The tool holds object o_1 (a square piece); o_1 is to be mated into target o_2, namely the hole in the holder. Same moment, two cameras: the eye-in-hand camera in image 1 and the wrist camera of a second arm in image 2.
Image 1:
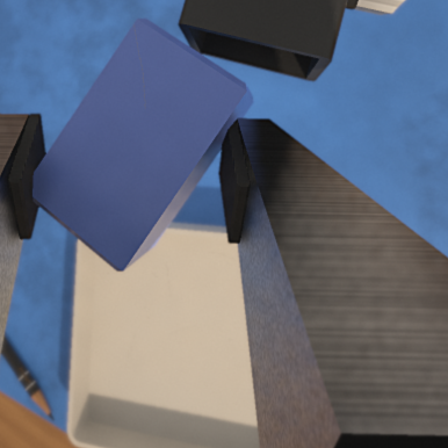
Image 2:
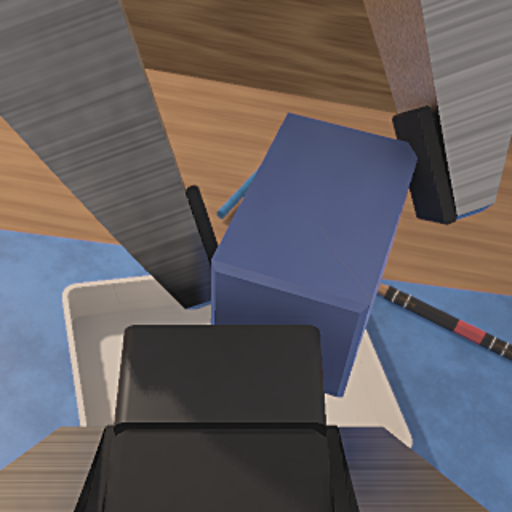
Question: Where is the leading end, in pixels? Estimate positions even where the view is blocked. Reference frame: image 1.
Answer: x=203, y=59

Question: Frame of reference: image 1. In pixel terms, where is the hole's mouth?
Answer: x=252, y=55

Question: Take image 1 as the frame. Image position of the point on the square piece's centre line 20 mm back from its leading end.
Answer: x=145, y=143

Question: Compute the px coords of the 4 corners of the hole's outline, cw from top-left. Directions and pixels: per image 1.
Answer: x=188, y=27, x=319, y=58, x=306, y=78, x=200, y=52

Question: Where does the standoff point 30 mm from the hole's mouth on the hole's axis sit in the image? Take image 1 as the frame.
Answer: x=212, y=200

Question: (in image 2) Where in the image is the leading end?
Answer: x=280, y=338

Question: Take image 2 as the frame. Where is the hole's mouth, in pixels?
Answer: x=224, y=378

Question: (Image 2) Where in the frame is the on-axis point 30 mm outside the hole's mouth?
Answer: x=226, y=237

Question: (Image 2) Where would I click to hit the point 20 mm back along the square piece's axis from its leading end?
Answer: x=315, y=251

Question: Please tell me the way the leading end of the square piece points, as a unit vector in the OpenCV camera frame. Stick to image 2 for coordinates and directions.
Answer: [-0.33, 0.77, -0.54]

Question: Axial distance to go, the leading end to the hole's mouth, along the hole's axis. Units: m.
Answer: 0.0040 m

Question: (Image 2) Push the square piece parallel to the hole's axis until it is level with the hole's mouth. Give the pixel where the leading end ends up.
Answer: x=280, y=360

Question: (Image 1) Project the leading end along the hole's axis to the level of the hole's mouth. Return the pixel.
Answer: x=208, y=39

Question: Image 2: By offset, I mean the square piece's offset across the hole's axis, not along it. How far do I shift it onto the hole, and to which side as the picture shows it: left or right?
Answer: 8.7 mm to the left

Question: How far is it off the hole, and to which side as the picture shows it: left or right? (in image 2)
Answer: 8.7 mm to the right

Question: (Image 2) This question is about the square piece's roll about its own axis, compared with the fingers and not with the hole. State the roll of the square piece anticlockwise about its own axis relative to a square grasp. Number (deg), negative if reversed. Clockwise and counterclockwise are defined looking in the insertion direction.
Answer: 17

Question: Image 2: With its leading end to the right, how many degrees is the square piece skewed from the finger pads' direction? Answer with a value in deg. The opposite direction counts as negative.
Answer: -33

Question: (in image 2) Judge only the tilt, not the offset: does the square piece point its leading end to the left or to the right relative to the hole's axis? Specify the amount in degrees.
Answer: 19° left

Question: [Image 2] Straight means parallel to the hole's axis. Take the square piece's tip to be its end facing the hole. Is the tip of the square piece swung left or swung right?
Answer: It's swung left.

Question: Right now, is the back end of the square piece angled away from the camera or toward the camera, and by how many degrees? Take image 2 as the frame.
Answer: Away from the camera, 3 degrees

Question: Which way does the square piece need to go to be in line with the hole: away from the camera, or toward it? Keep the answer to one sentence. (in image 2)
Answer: It needs to go away from the camera.

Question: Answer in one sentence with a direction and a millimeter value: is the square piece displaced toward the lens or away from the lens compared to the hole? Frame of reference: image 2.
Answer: It is displaced 5.0 mm toward the lens.

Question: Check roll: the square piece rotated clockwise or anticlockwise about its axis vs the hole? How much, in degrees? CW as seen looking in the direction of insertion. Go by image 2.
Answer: 2° anticlockwise
